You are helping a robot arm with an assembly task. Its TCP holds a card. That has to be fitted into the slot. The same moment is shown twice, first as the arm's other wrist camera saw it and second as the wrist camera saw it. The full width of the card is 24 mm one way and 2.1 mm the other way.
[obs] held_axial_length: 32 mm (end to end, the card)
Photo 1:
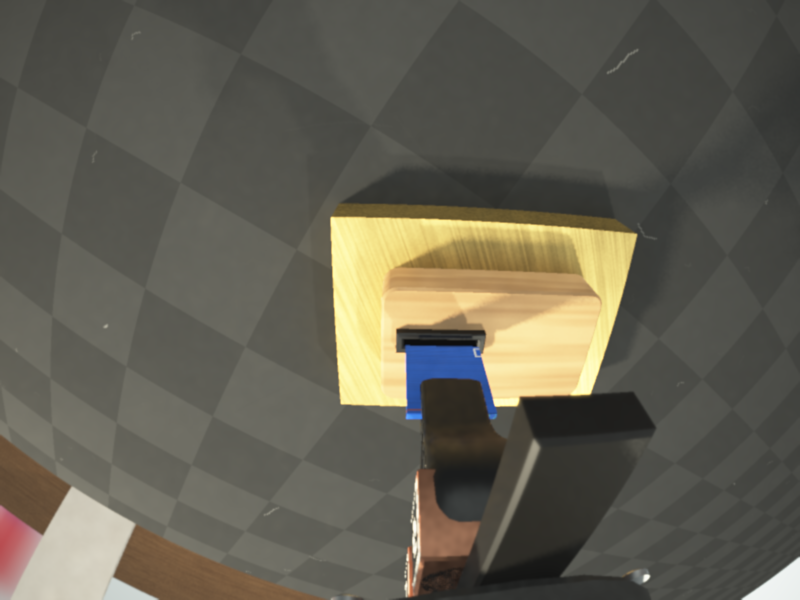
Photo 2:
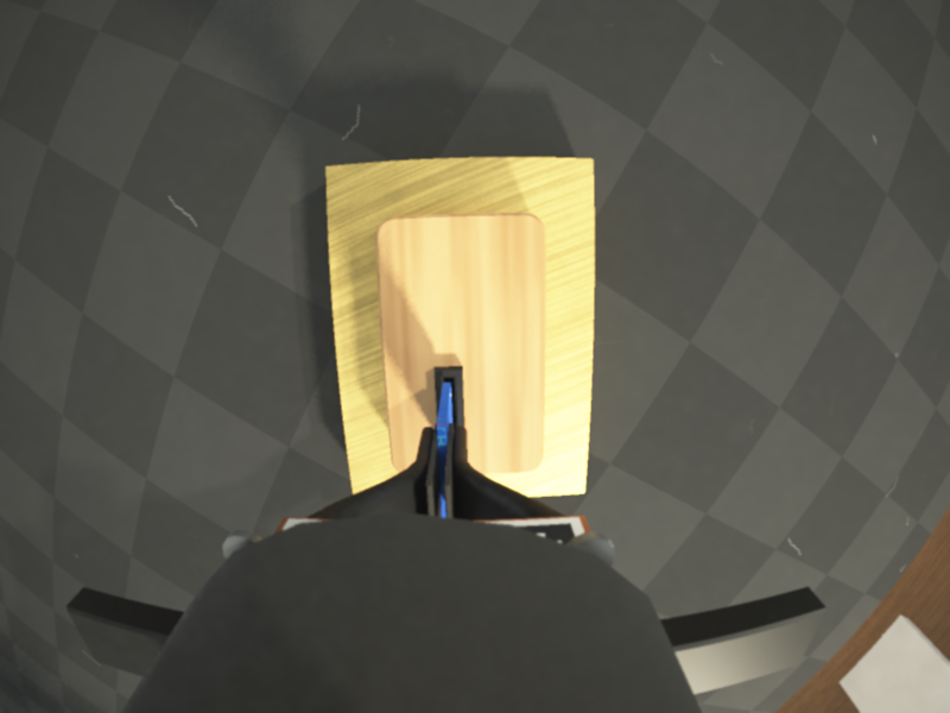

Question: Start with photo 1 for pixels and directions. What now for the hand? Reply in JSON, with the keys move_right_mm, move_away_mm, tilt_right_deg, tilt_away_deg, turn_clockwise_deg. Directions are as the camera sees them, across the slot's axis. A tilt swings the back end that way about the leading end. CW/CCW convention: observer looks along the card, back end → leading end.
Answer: {"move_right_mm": -0.2, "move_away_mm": 0.3, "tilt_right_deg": 0, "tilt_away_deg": 0, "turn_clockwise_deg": 0}
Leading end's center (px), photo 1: (442, 348)
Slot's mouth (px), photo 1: (441, 344)
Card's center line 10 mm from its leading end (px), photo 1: (445, 367)
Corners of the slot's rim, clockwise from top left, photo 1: (403, 339), (478, 341), (477, 348), (403, 347)
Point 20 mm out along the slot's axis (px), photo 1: (446, 382)
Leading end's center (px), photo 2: (448, 423)
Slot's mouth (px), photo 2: (450, 419)
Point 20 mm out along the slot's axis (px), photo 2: (448, 449)
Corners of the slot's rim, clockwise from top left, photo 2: (443, 378), (454, 377), (457, 459), (446, 459)
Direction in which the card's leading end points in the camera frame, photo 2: [-0.02, -0.24, 0.97]
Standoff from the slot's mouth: 3.0 mm
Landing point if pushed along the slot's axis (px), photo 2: (448, 419)
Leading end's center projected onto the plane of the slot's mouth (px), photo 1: (441, 343)
